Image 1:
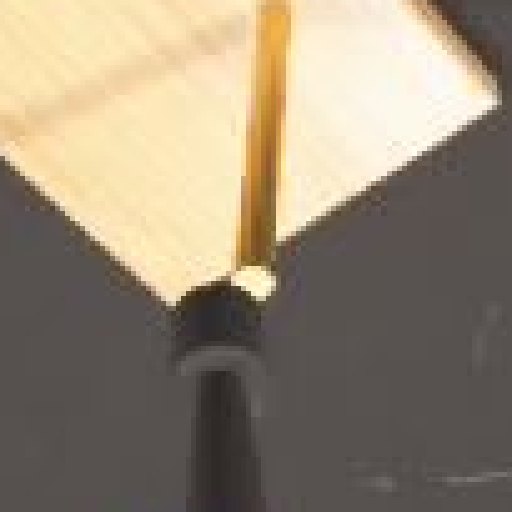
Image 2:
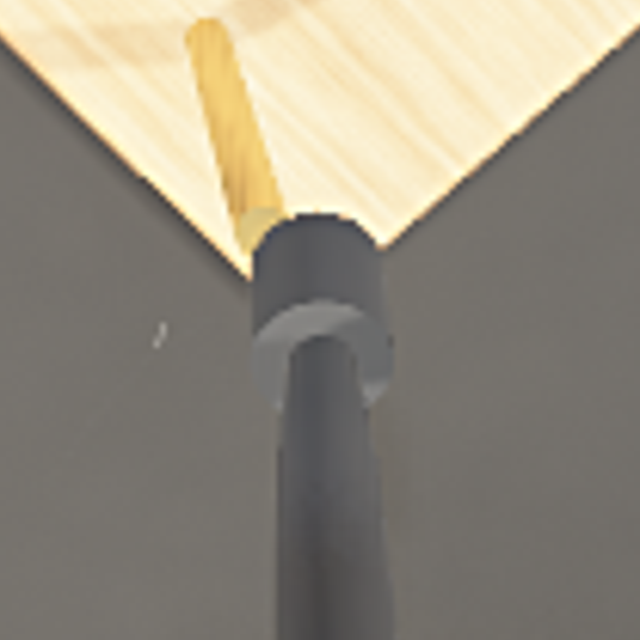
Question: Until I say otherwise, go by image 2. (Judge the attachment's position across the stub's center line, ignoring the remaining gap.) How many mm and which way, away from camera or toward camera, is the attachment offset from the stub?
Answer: 1 mm away from the camera.

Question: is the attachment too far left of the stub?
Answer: no

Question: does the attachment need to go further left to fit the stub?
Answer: yes

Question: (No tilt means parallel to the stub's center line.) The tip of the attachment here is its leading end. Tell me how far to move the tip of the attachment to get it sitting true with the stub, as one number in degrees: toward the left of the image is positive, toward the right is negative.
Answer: 8°

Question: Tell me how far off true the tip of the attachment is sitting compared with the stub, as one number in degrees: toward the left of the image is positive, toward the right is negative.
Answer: -8°

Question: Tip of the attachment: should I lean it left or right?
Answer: Left.

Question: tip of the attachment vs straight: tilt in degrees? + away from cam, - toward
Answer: -9°

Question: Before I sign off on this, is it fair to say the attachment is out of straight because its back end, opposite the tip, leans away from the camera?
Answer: Yes
